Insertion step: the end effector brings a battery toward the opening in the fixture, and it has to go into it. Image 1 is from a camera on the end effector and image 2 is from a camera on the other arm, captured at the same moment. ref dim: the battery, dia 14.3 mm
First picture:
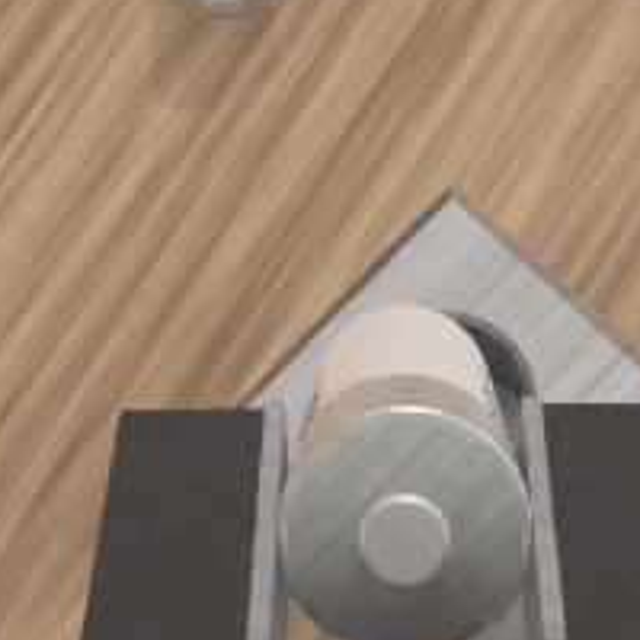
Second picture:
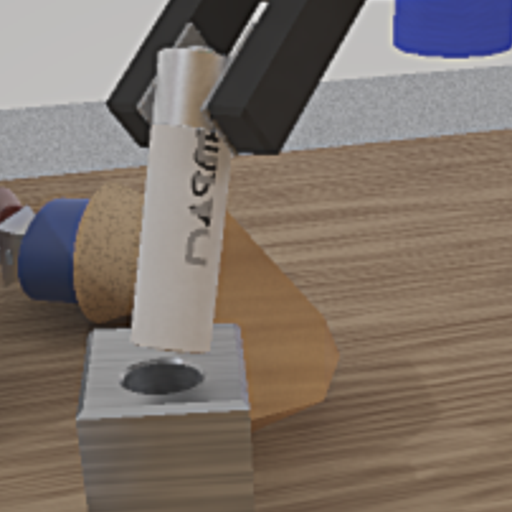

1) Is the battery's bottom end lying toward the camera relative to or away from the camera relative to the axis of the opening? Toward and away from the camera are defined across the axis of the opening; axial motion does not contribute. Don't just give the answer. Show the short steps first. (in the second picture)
Tip at (170, 348), opening at (162, 375)
Gap along the axis ≈ 6.1 mm
Pushed straight in, it lands at (172, 379)
Its miss has a component of 4.5 px toward the camera
Scale that way ≈ 2.26 px/mm
Offset = 4.5 / 2.26 = 2.0 mm
So: Toward
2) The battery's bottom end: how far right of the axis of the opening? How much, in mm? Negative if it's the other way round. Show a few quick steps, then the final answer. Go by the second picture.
Tip at (170, 348), opening at (162, 375)
Gap along the axis ≈ 6.1 mm
Pushed straight in, it lands at (172, 379)
Its miss has a component of 10.2 px right
Scale that way ≈ 5.48 px/mm
Offset = 10.2 / 5.48 = 1.9 mm
So: 1.9
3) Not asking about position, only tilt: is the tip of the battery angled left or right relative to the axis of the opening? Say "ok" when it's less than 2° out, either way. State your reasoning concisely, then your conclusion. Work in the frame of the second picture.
Tip at (170, 348)
50 mm back along its center line: (200, 56)
If it were straight, that would be at (145, 55)
The difference has a component of 57.5 px right
At about 6.06 px/mm, that's 57.5 / 6.06 = 9.5 mm
Its back end leans asin(9.5 / 50) = 11° that way, so its tip points left
So: Left
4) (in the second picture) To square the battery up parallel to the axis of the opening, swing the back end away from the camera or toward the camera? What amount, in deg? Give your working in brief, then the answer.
If it were straight, the battery would be seen about 67° from end-on
It's seen about 86° from end-on
Its back end leans 86 - 67 = 19° away from the camera, so its tip points toward the camera
So: 19° toward
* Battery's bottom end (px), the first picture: (402, 390)
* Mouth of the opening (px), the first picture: (442, 403)
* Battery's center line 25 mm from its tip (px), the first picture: (403, 448)
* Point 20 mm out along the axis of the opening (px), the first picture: (418, 352)
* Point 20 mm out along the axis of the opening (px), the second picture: (152, 270)
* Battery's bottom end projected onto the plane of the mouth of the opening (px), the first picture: (410, 404)
